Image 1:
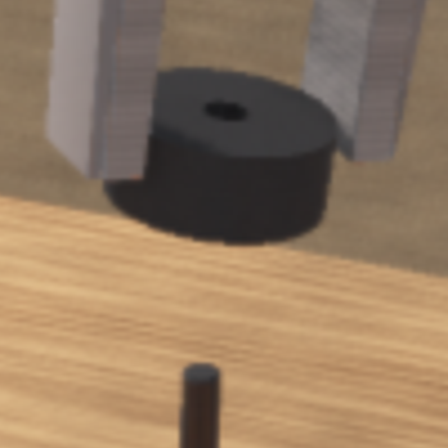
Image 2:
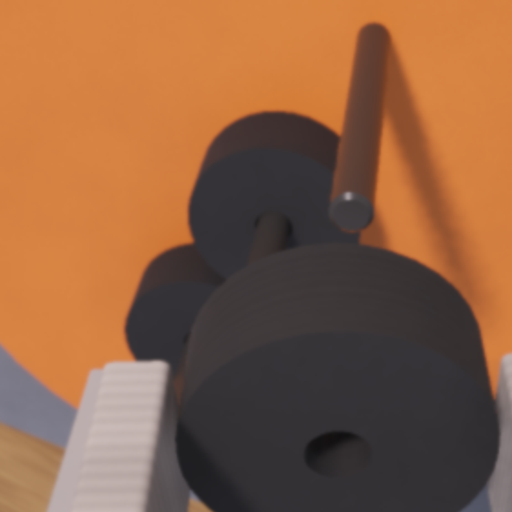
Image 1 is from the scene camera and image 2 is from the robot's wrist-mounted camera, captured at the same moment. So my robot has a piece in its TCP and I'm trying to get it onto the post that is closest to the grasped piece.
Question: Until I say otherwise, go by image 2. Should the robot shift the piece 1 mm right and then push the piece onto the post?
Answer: No. That move goes the wrong way. Swing the piece's back end 6° left, pivoting on its leading end. Shift the piece 1 mm left. Then push it straight on.
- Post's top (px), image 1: (202, 370)
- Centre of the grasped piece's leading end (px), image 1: (213, 197)
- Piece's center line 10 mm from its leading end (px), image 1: (220, 147)
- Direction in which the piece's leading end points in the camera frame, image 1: [-0.12, 0.91, 0.40]
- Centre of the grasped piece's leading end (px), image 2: (336, 364)
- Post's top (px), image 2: (351, 215)
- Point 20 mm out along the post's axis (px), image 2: (341, 289)
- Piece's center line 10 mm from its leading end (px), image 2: (337, 415)
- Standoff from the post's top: 36 mm
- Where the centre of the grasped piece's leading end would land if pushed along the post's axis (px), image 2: (354, 217)
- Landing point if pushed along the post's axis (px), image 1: (205, 370)

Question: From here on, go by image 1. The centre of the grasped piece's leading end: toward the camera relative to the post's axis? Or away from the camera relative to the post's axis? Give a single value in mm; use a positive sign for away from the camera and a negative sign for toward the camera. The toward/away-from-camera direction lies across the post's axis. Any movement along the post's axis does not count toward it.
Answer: 0
